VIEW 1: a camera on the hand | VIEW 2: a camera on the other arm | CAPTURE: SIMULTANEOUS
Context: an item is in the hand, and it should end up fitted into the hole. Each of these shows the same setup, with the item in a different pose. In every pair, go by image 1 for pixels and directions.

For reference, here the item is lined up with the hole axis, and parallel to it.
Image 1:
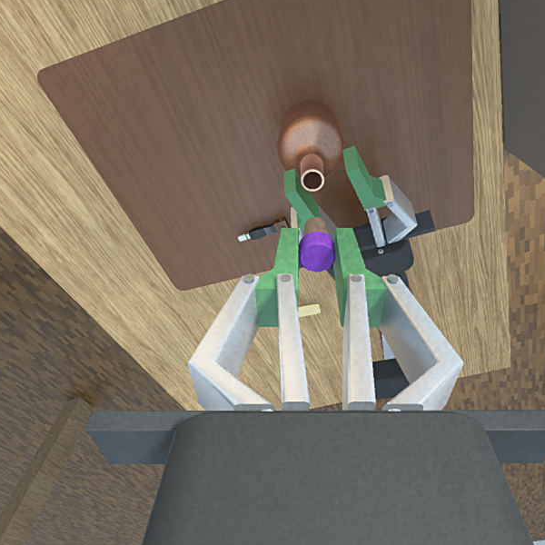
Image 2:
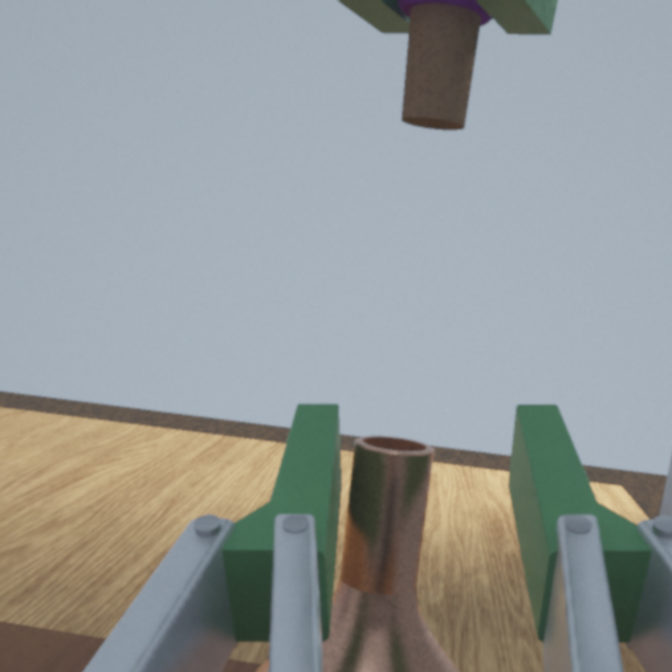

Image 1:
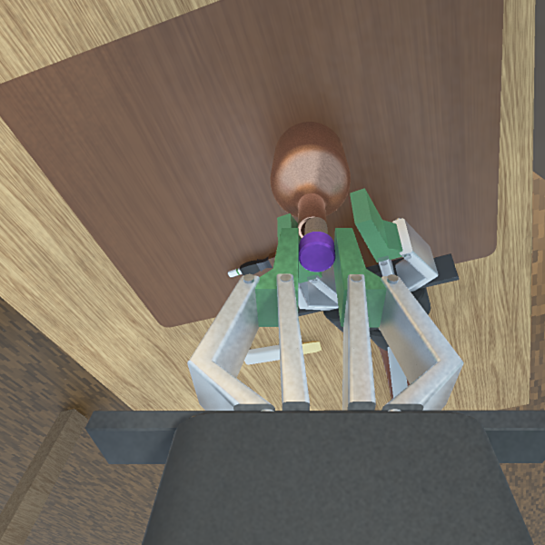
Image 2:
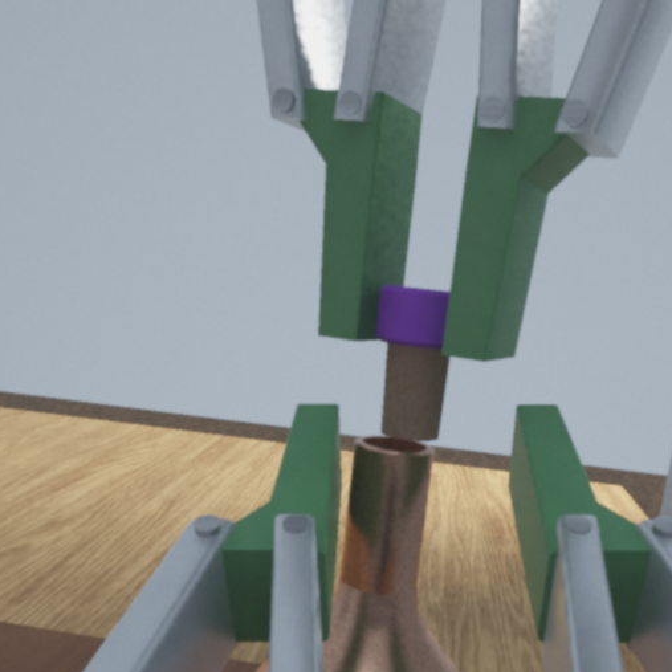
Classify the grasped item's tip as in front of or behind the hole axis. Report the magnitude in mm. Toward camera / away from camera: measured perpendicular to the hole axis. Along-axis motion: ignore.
3 mm in front
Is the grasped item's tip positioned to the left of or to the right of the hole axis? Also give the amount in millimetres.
2 mm right
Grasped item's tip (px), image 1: [316, 226]

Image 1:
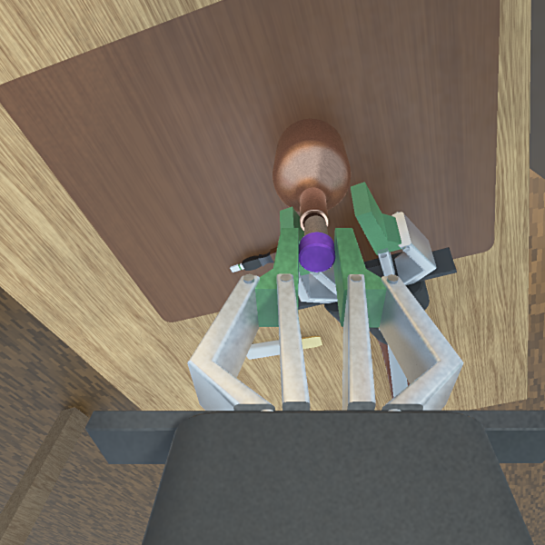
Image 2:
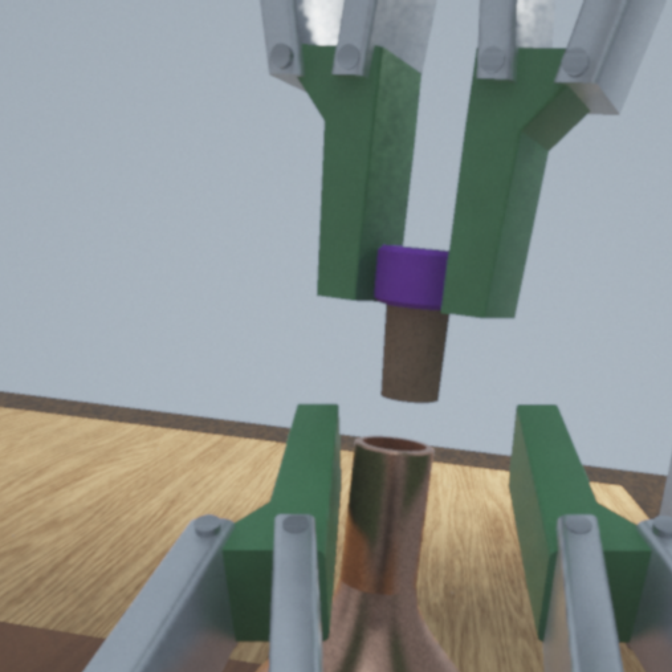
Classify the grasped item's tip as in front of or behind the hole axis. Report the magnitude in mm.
4 mm in front
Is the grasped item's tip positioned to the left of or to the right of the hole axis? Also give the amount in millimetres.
1 mm right
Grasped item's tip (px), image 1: [315, 225]

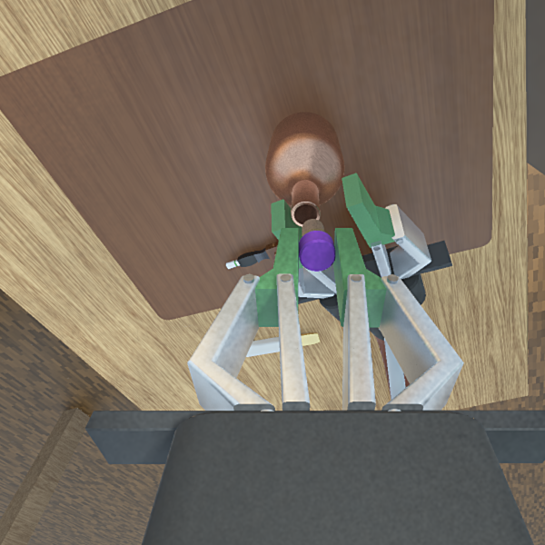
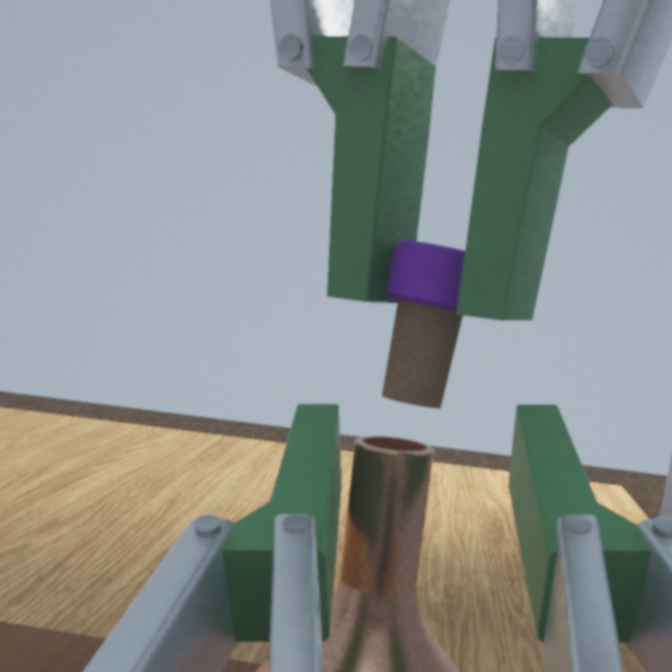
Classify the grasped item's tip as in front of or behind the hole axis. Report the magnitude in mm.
4 mm behind
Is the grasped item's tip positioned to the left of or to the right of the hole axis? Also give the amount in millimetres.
4 mm right
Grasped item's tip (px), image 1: [312, 228]

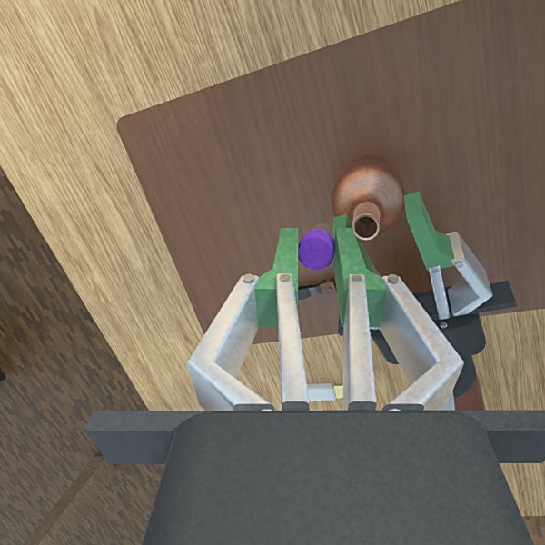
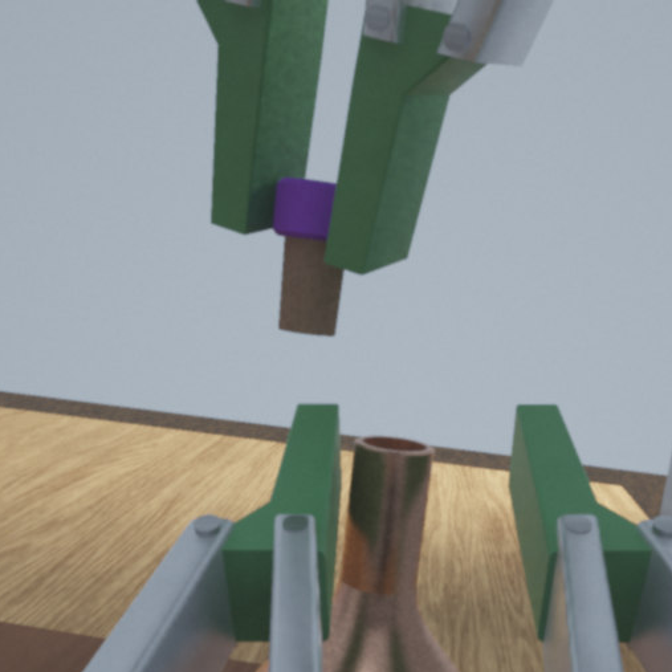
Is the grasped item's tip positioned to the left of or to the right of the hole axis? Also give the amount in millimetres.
24 mm left
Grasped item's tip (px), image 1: [322, 233]
